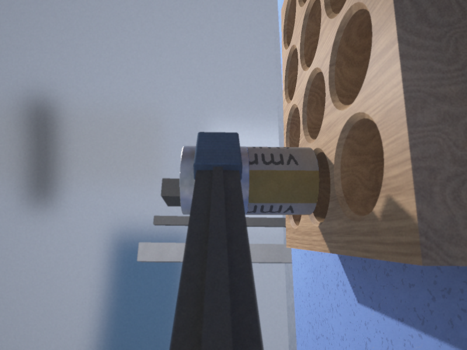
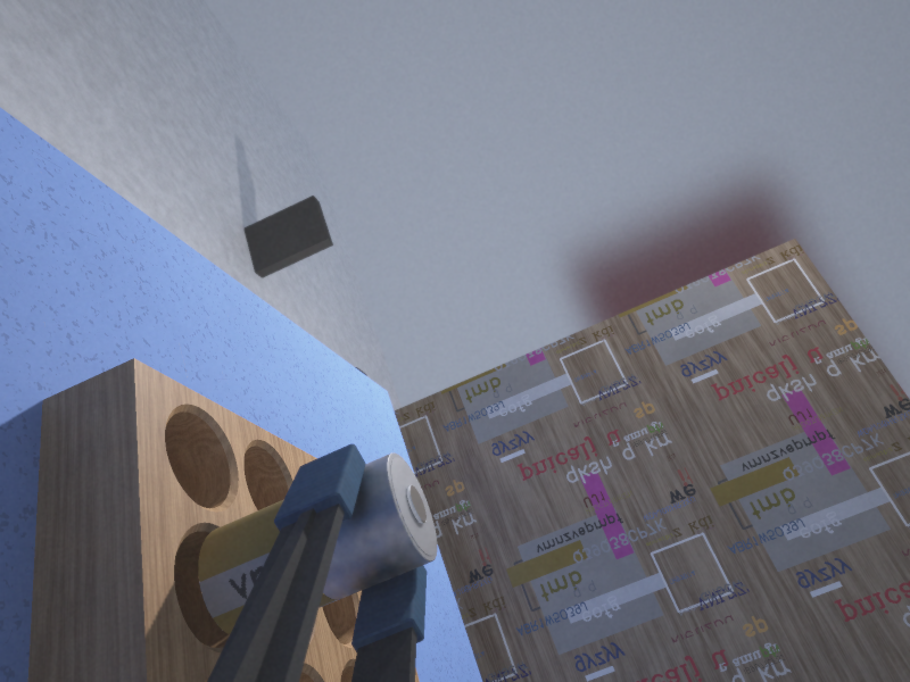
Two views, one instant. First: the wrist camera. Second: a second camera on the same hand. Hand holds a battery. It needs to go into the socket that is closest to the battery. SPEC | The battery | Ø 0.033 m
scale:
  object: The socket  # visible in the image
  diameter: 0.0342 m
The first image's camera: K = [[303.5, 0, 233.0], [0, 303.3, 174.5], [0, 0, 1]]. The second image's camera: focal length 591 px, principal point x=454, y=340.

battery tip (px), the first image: x=308, y=181
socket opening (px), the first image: x=316, y=186
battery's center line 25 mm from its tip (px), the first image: x=258, y=180
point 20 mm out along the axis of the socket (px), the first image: x=275, y=186
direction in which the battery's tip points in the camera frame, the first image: [1.00, 0.01, 0.05]
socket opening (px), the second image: x=217, y=584
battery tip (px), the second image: x=233, y=581
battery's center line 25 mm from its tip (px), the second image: x=305, y=550
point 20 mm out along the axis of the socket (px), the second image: x=276, y=560
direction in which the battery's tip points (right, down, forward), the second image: [-0.91, 0.41, 0.10]
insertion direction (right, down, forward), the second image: [-0.91, 0.40, 0.09]
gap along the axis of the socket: 3.5 mm
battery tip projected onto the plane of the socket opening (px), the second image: x=223, y=585
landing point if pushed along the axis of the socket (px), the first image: x=315, y=181

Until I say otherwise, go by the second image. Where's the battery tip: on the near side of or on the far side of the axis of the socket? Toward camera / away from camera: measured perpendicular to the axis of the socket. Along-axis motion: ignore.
far side

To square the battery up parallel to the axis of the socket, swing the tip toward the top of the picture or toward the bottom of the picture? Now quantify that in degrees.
0°

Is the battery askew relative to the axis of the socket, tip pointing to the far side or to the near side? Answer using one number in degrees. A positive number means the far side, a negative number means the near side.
+1

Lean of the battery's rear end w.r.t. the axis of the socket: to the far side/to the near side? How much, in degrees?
1° to the near side

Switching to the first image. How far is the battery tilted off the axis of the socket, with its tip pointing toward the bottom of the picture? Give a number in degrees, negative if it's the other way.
-1
